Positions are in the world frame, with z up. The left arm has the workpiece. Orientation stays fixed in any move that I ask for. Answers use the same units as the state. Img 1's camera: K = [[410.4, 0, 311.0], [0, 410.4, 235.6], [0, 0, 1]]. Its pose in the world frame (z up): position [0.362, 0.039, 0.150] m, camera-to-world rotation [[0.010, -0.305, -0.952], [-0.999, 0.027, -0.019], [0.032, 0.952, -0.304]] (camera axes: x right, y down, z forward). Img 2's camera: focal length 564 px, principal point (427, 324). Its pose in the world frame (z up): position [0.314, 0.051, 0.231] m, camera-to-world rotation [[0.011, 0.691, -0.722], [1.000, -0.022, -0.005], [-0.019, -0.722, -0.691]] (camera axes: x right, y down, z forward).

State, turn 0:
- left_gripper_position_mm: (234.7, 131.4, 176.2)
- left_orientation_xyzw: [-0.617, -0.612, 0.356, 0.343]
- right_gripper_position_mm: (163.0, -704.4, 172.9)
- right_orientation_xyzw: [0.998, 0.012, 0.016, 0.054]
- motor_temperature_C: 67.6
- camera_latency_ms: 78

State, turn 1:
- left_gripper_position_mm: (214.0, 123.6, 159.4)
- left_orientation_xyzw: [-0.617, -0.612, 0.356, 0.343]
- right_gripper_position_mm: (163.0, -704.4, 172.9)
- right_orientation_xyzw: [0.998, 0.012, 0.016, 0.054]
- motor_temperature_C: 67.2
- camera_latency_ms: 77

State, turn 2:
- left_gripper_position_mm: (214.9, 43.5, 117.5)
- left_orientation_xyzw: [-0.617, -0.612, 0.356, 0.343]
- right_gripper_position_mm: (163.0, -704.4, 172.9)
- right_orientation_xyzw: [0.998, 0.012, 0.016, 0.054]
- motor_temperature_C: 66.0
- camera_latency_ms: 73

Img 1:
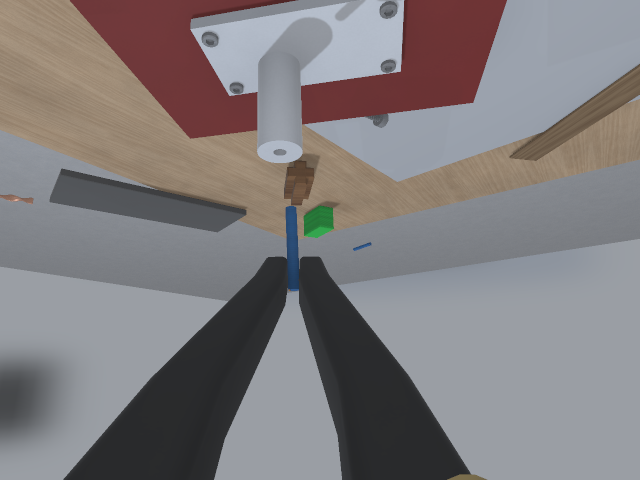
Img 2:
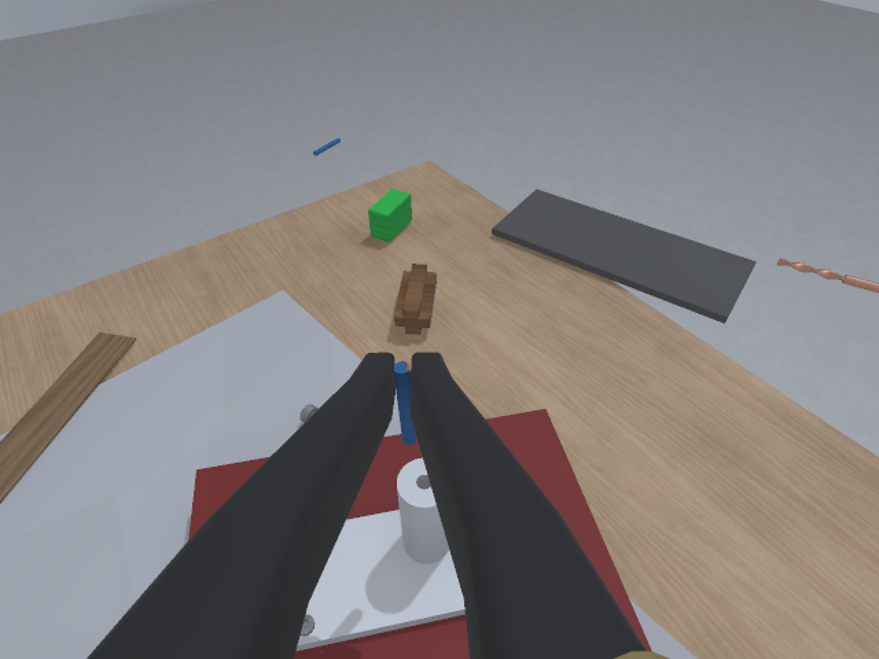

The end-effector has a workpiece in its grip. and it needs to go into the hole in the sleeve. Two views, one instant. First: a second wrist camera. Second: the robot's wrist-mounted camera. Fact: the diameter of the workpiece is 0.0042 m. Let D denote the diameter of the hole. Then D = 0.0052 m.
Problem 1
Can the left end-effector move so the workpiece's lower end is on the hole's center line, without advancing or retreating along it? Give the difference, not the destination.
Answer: (0.4, 3.9, 0.0)
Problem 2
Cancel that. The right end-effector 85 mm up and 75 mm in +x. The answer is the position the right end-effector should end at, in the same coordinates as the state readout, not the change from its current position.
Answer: (238.0, -704.4, 257.9)
